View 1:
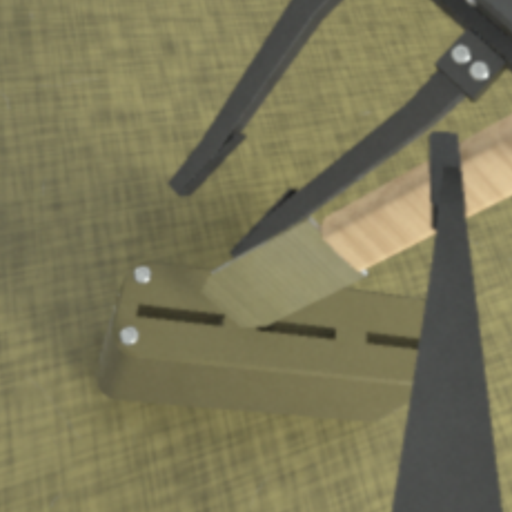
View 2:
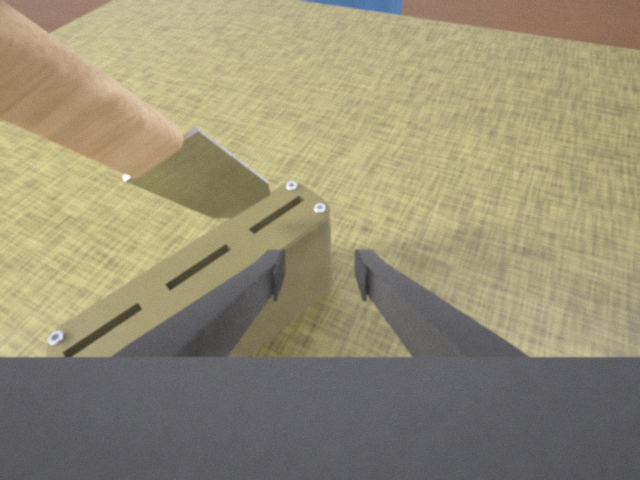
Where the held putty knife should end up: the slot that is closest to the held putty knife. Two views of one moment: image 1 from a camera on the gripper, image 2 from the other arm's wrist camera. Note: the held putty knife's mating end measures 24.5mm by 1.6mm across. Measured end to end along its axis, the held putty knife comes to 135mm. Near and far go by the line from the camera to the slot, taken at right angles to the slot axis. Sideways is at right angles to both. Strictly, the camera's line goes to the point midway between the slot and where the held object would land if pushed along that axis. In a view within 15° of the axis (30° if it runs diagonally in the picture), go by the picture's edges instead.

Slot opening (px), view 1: [181, 315]
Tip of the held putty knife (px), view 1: [221, 308]
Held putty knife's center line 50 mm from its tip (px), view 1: [342, 244]
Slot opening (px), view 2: [277, 214]
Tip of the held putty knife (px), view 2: [250, 206]
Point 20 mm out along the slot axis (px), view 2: [269, 178]
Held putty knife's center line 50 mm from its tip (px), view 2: [155, 151]
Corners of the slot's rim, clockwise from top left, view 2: [248, 229], [299, 195], [304, 199], [253, 234]
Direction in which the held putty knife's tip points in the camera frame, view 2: [0.31, 0.19, 0.93]
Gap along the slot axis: 12 mm
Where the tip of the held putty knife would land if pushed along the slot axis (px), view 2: [256, 226]
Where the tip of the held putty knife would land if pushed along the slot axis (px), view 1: [213, 320]

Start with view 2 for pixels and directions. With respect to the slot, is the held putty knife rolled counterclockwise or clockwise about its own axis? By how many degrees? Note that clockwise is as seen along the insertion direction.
Clockwise, 20.6°

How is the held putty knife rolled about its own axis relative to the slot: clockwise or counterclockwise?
Clockwise

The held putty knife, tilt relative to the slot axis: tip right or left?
Right

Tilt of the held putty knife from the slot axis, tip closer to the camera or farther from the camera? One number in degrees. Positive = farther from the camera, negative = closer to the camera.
20.9

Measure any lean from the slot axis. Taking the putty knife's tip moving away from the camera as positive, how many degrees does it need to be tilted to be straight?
-20.9°

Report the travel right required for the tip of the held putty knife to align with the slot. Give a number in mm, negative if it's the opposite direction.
9

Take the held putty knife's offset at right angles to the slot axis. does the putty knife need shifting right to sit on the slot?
yes

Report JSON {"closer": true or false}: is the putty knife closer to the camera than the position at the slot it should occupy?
{"closer": true}

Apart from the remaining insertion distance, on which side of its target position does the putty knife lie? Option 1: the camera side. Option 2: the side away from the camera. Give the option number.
1

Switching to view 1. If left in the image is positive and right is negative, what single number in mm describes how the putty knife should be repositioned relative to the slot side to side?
+10 mm
